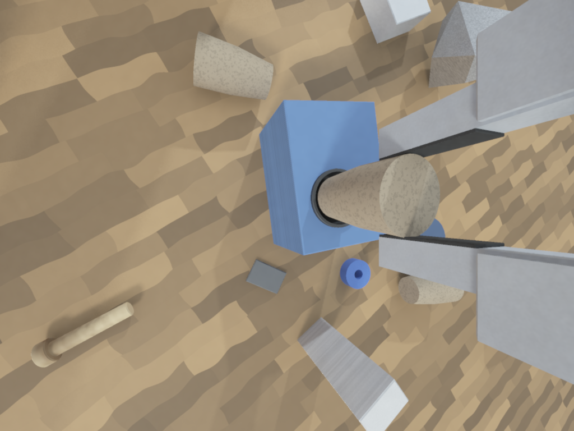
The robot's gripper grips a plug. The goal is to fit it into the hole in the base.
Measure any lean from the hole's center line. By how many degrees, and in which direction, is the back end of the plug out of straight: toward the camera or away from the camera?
3°, away from the camera

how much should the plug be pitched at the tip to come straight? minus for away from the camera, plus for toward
-3°

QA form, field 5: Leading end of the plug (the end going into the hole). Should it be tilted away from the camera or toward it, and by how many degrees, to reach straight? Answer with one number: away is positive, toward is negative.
3°

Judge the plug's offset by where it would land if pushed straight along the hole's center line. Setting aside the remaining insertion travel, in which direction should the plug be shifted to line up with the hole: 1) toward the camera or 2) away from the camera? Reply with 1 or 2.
2

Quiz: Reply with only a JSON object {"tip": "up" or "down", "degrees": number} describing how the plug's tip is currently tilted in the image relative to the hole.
{"tip": "up", "degrees": 4}
